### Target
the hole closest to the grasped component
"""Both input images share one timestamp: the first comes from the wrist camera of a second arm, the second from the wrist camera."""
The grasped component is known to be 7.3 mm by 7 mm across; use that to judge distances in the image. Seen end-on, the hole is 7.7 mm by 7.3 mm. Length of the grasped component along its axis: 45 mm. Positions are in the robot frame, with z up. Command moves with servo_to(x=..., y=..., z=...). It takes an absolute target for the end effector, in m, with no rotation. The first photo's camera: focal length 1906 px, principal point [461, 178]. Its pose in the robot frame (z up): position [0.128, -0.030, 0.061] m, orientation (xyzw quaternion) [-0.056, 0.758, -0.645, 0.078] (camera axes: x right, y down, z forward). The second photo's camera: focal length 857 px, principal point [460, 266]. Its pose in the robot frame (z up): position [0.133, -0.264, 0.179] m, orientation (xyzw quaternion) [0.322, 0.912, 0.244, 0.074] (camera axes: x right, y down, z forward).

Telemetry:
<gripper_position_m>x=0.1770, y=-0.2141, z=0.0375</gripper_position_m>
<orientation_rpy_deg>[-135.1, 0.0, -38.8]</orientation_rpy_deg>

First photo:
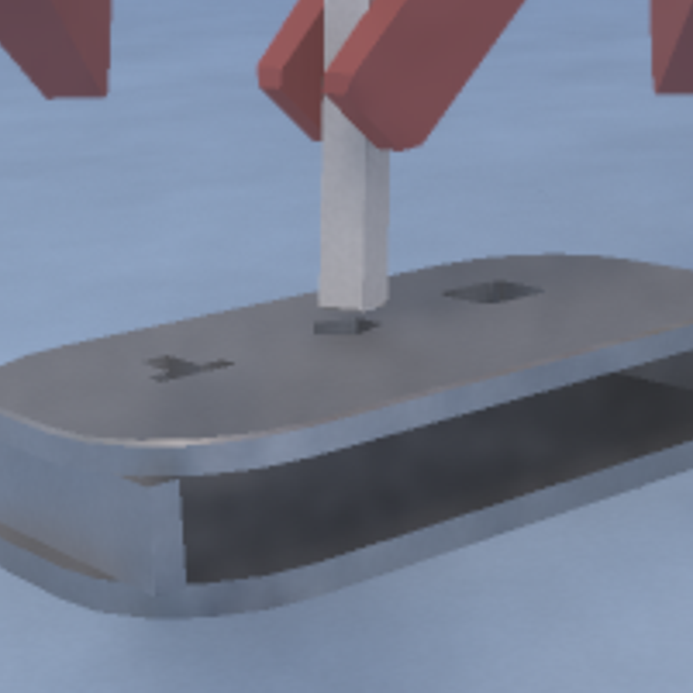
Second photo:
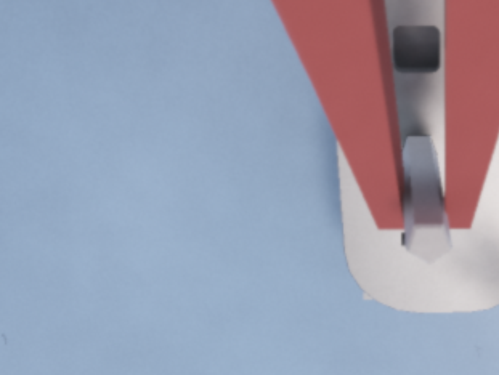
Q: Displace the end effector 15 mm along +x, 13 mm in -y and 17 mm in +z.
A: servo_to(x=0.1920, y=-0.2271, z=0.0545)
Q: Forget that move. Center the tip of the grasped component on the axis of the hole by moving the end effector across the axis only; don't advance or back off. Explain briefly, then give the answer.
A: Now at x=0.1770, y=-0.2141, z=0.0375
Move by x=0.0005, y=0.0005, z=0.0000
x: 0.1770 + 0.0005 = 0.1775
y: -0.2141 + 0.0005 = -0.2136
z: 0.0375 + 0.0000 = 0.0375
=> servo_to(x=0.1775, y=-0.2136, z=0.0375)
